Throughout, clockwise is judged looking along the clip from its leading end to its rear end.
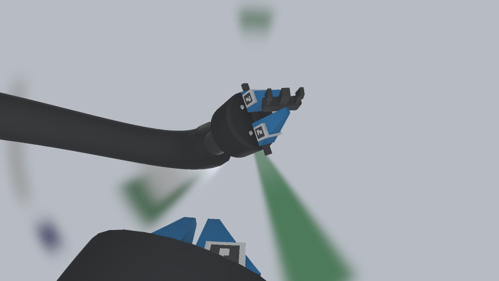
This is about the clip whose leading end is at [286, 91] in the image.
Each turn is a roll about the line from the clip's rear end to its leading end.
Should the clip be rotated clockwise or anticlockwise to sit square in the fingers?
Anticlockwise

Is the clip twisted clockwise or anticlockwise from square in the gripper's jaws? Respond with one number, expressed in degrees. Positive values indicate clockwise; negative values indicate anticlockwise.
14
